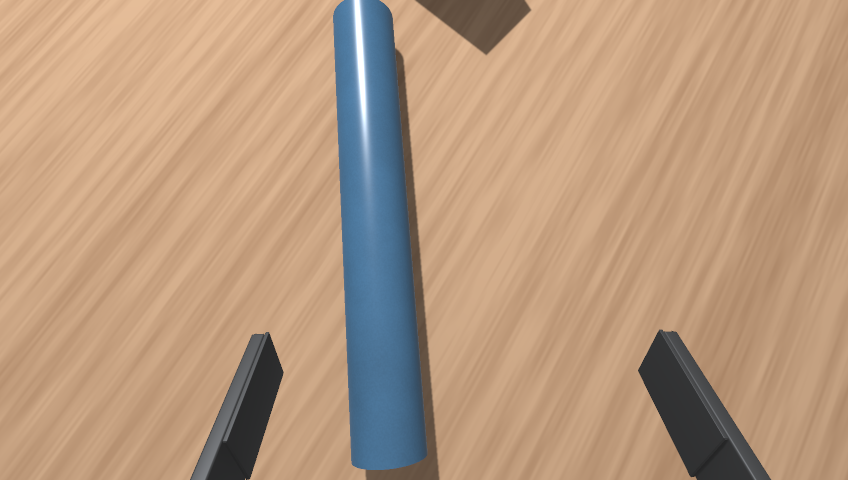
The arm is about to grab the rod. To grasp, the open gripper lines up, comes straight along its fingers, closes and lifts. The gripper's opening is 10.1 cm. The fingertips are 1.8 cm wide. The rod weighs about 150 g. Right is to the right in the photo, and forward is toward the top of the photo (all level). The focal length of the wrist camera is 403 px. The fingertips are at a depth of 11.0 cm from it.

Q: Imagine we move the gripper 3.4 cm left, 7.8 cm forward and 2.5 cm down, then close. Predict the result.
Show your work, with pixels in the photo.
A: Open fingertips: [227, 135] and [495, 133]
Their height above the table: 5.8 cm
Way in: clear.
Between the pads: nothing. They close 2.7 cm to the side of it.
Answer: The fingers miss it, and close on air.

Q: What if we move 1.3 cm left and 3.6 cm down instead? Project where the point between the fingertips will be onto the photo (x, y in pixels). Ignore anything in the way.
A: [417, 347]

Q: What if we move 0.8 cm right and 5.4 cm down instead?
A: [468, 345]

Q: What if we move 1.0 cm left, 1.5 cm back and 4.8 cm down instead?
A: [425, 386]

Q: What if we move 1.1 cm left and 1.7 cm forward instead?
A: [421, 287]

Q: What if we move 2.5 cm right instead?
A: [552, 351]
